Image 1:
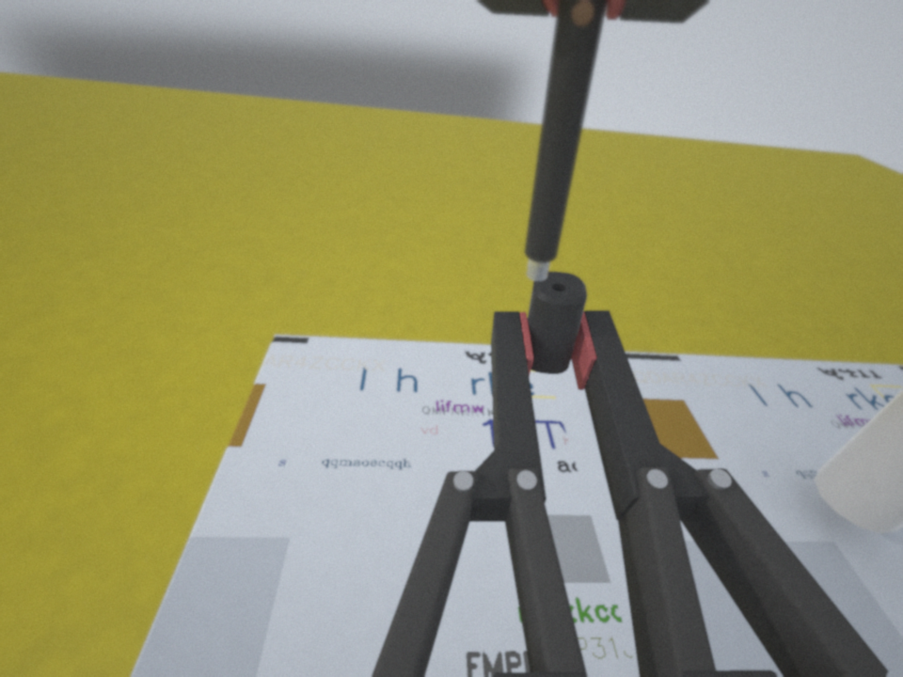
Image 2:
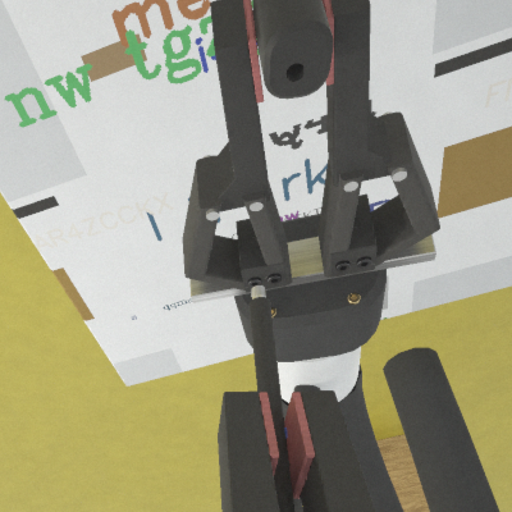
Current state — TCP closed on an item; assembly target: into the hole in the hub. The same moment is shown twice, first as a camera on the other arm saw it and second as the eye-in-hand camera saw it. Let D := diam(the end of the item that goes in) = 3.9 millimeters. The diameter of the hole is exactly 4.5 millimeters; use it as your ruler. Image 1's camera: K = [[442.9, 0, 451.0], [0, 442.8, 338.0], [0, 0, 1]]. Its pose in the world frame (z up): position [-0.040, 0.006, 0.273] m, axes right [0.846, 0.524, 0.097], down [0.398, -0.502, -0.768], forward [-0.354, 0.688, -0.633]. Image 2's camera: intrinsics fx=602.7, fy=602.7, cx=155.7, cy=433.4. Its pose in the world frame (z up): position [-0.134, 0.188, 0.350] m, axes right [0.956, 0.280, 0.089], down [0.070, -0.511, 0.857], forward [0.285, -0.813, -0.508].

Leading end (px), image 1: (537, 275)
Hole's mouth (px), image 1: (558, 287)
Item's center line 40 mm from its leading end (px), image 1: (579, 18)
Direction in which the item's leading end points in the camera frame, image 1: [0.00, 0.71, 0.70]
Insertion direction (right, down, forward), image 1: [-0.02, 0.77, 0.63]
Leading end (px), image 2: (258, 289)
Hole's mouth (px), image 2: (295, 72)
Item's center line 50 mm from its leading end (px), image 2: (275, 452)
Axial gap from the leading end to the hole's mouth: 28.8 mm
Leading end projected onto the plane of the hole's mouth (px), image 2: (248, 219)
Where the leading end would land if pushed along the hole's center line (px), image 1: (518, 382)
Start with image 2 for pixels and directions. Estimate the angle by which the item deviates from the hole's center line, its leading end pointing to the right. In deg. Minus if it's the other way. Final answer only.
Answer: +2
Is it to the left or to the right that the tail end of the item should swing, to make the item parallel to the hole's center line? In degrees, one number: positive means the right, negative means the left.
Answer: +2
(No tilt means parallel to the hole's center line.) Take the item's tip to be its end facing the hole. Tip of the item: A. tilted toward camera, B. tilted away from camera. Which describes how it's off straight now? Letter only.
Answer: A
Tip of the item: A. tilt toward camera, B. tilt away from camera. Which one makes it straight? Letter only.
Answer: B
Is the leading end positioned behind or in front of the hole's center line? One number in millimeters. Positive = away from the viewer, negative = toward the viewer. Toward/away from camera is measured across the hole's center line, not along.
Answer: +40.4
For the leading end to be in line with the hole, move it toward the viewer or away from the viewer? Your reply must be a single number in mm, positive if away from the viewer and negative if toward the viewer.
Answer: -40.4
